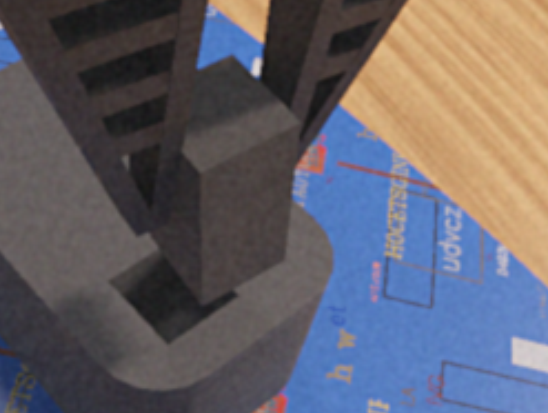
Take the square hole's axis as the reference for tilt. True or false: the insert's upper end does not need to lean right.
false
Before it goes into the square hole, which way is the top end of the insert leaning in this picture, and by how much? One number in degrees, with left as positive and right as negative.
6°
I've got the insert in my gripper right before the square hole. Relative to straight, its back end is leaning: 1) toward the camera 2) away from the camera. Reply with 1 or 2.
1
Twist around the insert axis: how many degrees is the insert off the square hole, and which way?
8°, clockwise
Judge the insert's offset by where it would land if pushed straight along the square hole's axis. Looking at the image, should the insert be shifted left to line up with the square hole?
Yes
